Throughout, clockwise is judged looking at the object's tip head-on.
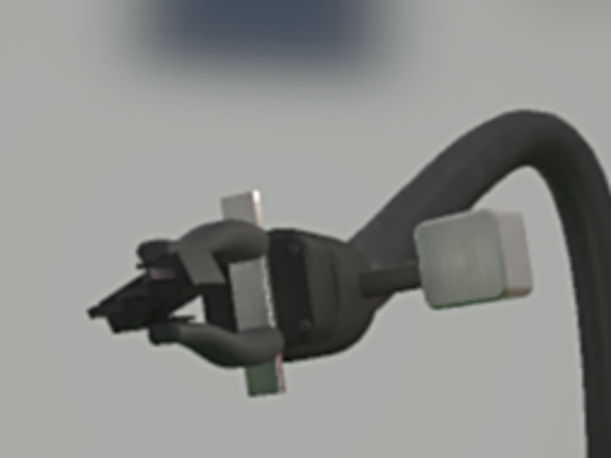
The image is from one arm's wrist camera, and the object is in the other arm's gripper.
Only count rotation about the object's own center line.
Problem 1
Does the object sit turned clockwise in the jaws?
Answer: No

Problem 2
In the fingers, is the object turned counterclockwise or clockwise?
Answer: Counterclockwise
